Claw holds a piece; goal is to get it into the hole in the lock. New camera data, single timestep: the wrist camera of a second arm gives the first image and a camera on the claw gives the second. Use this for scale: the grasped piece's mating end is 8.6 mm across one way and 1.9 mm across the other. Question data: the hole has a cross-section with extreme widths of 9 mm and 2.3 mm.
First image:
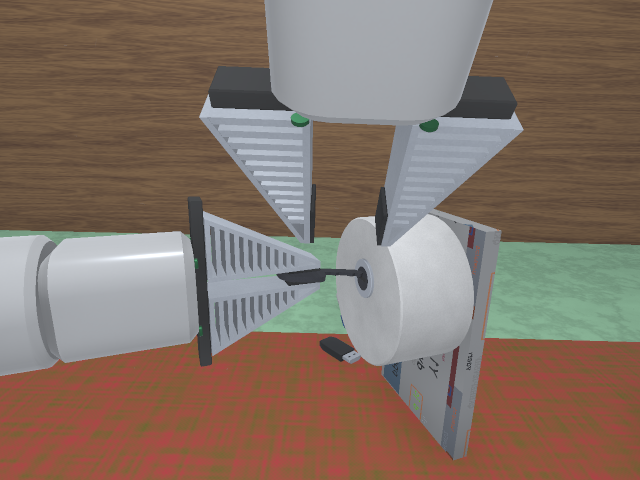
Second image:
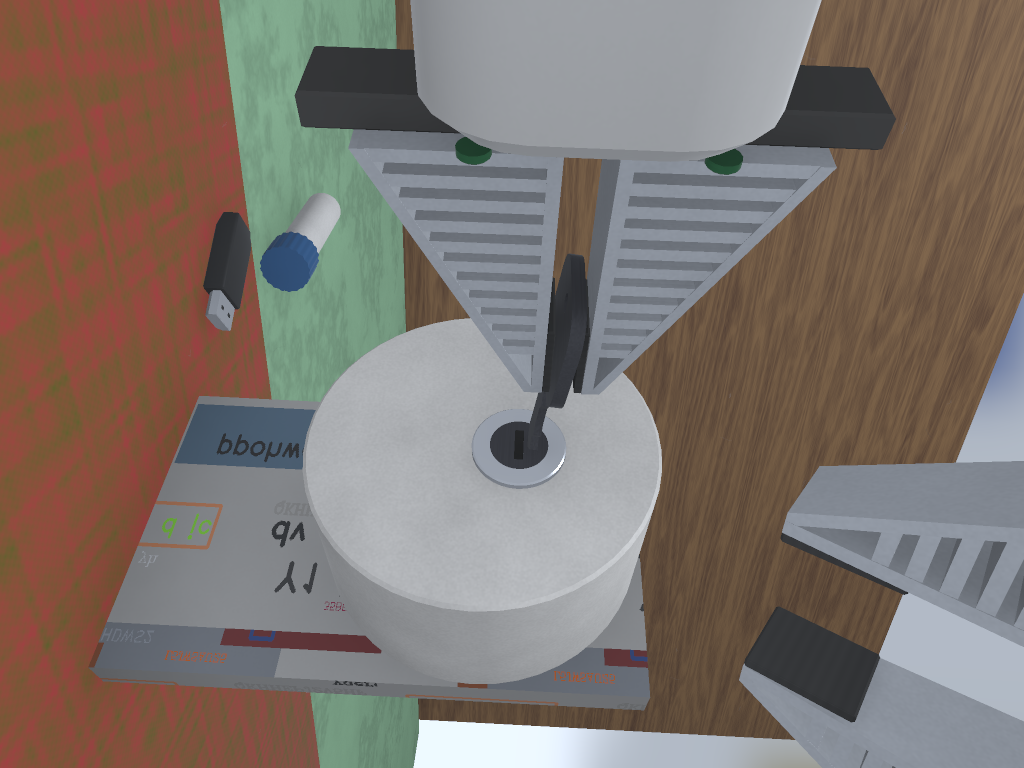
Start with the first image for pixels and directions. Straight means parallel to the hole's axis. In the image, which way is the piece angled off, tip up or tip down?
Tip down

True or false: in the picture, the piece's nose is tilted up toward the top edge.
False

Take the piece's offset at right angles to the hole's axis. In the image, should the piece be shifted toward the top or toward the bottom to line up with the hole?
Toward the bottom

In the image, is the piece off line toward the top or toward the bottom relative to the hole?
Toward the top

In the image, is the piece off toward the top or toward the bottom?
Top

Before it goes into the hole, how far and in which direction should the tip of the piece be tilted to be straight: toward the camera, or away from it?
2° toward the camera

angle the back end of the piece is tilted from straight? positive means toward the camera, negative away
+2°

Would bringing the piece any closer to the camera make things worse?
Yes

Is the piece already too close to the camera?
Yes
